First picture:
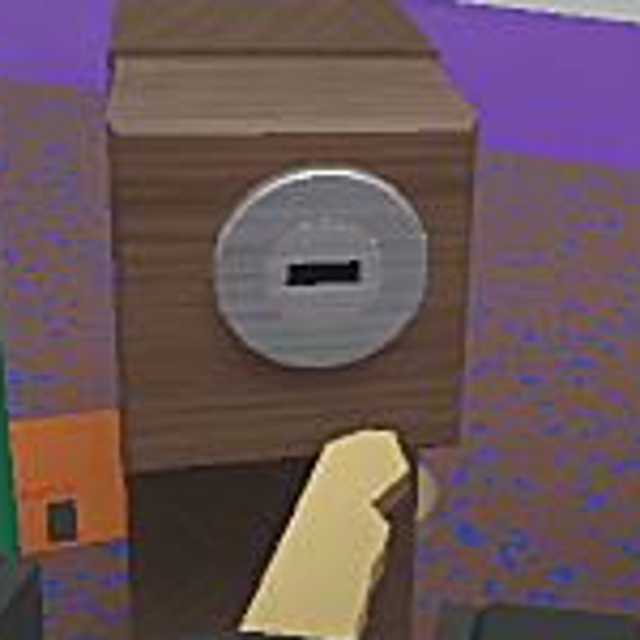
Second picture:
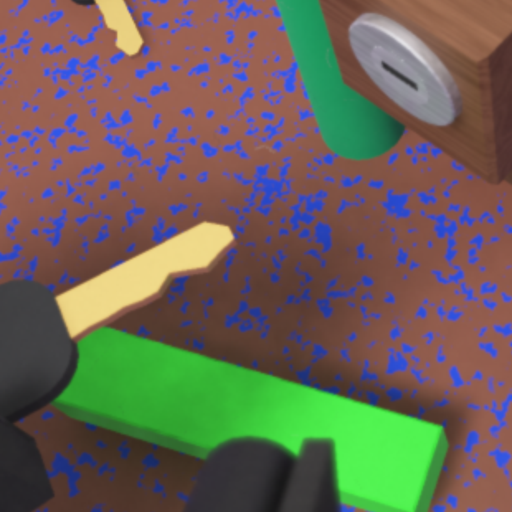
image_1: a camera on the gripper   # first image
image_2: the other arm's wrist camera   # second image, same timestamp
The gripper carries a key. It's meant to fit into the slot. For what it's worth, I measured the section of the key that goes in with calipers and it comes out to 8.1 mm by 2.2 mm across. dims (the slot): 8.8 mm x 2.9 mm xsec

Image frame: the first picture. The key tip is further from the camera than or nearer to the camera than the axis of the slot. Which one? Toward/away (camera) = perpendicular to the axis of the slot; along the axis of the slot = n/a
nearer

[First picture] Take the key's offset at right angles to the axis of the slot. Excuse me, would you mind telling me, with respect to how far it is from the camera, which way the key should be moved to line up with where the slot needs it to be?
Farther from the camera

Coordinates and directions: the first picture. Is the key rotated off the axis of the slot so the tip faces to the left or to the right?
right

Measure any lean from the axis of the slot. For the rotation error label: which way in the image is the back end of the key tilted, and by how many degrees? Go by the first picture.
Left, 19°

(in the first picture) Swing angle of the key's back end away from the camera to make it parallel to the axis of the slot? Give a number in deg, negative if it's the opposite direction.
7

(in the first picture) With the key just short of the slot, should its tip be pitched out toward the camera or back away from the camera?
Out toward the camera
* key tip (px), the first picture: [380, 442]
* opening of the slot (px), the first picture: [324, 273]
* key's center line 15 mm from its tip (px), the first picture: [341, 541]
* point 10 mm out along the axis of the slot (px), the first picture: [334, 308]
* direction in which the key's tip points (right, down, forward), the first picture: [0.07, -0.28, 0.96]
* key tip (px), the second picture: [232, 235]
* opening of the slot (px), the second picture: [399, 75]
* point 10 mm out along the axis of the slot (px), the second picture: [363, 112]
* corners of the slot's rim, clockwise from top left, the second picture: [381, 59], [416, 83], [418, 92], [383, 68]
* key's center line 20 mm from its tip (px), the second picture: [115, 295]
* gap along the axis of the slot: 41 mm
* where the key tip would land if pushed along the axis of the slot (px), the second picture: [398, 70]
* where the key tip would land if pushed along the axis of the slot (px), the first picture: [324, 259]

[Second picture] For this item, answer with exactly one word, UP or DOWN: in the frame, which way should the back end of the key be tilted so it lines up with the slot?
DOWN

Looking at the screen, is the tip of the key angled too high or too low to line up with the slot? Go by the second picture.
Too low
